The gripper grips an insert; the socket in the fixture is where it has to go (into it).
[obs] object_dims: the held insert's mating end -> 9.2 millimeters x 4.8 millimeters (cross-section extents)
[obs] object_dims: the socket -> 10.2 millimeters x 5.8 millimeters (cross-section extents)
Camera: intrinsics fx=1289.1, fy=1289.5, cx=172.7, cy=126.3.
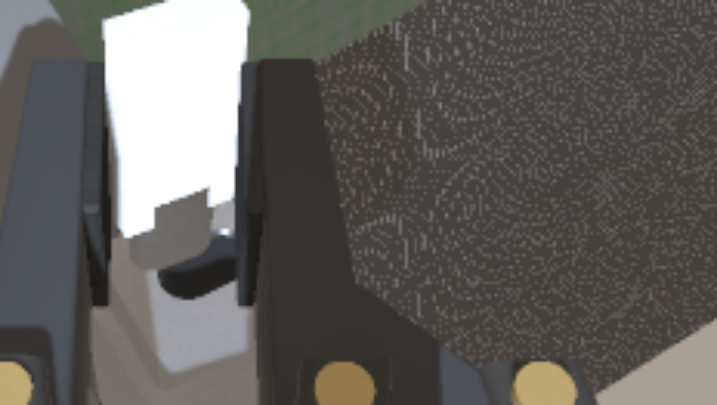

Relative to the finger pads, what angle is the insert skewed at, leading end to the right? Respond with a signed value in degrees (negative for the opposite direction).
-1
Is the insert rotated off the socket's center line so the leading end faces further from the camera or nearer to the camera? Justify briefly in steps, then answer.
Leading end at [169, 247]
30 mm back along its center line: [176, 25]
If it were straight, that would be at [161, 64]
The difference has a component of 42.4 px further from the camera
At about 8.72 px/mm, that's 42.4 / 8.72 = 4.9 mm
Its back end leans asin(4.9 / 30) = 9° that way, so its leading end points nearer to the camera
Answer: Nearer
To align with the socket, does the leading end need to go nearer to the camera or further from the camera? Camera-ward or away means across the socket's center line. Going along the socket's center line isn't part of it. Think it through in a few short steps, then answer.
Leading end at [169, 247], socket at [205, 263]
Gap along the axis ≈ 6.2 mm
Pushed straight in, it lands at [170, 277]
Its miss has a component of 13.0 px nearer to the camera
Scale that way ≈ 7.96 px/mm
Offset = 13.0 / 7.96 = 1.6 mm
Answer: Further
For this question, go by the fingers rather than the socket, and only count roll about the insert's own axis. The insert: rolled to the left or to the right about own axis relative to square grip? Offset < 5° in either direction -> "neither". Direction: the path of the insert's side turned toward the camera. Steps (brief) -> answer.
Across its leading end, its midline runs from [132, 261] to [205, 233]
Square in the fingers, that would run from [128, 246] to [210, 248]
So it's rolled about 28° to the right
Answer: Right
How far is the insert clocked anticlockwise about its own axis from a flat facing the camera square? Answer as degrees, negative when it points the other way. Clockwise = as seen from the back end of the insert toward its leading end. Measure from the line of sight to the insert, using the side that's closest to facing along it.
29
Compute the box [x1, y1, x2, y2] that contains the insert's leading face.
[129, 224, 208, 271]
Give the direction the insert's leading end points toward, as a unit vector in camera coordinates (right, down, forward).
[-0.02, 0.72, 0.69]
